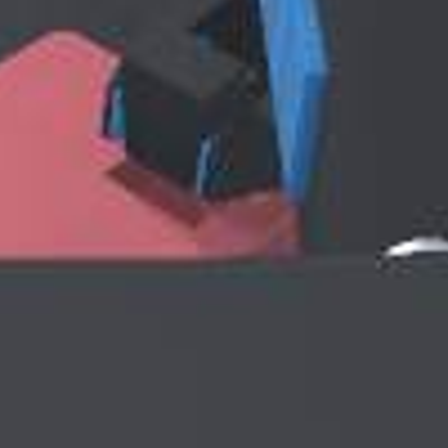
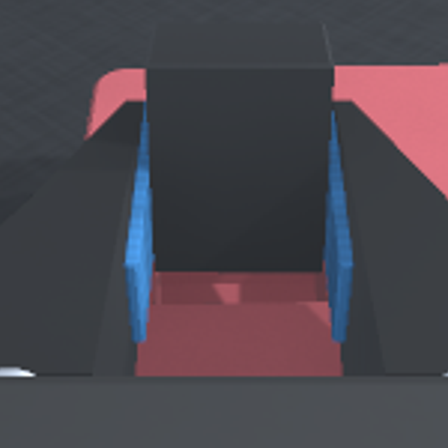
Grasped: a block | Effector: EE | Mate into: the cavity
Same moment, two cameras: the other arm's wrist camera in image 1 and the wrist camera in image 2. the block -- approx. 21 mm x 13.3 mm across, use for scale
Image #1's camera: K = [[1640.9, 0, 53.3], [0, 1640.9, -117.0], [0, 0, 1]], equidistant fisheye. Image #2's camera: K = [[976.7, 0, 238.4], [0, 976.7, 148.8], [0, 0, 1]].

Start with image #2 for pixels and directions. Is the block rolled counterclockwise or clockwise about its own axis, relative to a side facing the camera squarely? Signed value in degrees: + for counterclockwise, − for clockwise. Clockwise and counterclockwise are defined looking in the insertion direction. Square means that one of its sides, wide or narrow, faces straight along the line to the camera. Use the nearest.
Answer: +0.2

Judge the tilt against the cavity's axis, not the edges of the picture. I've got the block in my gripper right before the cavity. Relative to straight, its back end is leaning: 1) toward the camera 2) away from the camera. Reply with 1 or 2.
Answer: 2

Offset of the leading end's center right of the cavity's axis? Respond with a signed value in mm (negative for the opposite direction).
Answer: -0.1

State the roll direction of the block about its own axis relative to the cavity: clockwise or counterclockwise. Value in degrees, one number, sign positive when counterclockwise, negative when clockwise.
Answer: -1.2

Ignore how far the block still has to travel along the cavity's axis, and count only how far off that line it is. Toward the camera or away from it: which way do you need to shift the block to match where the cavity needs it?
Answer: Away

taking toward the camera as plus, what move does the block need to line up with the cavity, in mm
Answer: -2.5 mm
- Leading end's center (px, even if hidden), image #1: x=183, y=159
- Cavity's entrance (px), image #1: x=172, y=183
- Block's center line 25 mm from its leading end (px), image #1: x=184, y=71
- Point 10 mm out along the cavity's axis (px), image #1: x=178, y=145
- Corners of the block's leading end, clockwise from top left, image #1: x=126, y=153, x=164, y=121, x=240, y=165, x=202, y=199
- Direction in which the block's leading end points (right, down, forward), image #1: [0.04, 0.80, 0.60]
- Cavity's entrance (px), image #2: x=239, y=258
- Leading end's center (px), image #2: x=238, y=244
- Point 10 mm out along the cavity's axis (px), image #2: x=239, y=203
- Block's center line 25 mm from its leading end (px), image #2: x=239, y=68
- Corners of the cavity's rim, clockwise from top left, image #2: x=157, y=221, x=318, y=219, x=328, y=298, x=152, y=301
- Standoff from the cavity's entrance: 5.0 mm
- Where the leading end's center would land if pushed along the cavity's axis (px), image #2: x=238, y=271
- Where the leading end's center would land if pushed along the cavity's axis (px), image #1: x=180, y=178

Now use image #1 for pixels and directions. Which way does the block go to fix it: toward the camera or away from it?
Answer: Toward the camera, 2.0 mm.

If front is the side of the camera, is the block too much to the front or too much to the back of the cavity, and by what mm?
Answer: Too much to the back, 2.0 mm.
